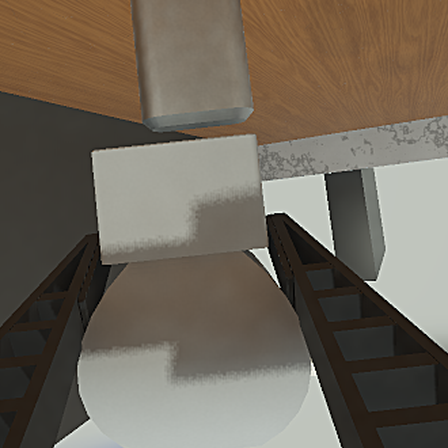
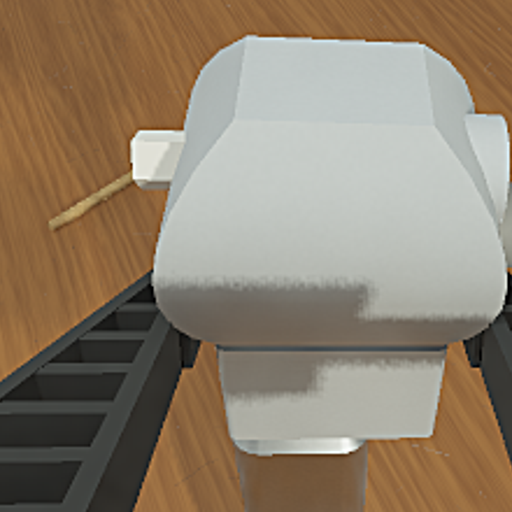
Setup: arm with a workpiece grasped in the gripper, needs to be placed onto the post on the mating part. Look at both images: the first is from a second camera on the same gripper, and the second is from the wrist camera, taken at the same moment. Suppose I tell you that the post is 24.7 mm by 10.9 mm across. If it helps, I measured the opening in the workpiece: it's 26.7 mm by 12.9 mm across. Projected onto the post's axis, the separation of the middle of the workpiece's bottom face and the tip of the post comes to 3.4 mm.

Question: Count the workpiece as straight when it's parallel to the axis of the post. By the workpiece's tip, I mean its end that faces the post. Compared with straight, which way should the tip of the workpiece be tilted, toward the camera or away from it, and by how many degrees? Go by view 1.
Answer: Away from the camera, 2°
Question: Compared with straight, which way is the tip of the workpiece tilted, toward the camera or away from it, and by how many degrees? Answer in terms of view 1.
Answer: Toward the camera, 2°
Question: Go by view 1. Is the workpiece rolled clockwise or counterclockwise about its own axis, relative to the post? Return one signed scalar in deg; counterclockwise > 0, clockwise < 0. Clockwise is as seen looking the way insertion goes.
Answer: 0
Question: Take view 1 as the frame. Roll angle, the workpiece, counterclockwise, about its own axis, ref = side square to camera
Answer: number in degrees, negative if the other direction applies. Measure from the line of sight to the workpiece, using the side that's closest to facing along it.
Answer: 3
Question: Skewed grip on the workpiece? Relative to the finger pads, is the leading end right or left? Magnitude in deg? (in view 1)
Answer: 0 deg
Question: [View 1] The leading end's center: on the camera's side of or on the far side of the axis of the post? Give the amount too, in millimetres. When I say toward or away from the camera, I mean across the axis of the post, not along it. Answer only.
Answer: Far side, 4.3 mm
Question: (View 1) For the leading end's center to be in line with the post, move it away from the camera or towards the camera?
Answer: Towards
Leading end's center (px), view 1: [176, 146]
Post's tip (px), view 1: [198, 125]
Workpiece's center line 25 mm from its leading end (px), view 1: [188, 256]
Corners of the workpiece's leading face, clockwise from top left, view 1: [89, 150], [256, 132], [248, 142], [110, 157]
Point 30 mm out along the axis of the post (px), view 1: [214, 263]
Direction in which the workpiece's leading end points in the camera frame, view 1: [-0.11, -0.99, 0.06]
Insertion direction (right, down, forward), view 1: [-0.11, -0.99, 0.10]
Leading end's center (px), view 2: [332, 390]
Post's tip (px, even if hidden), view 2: [300, 421]
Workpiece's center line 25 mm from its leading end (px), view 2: [333, 293]
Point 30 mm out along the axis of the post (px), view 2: [294, 311]
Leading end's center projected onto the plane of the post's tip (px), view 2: [332, 401]
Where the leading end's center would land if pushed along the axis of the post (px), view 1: [175, 131]
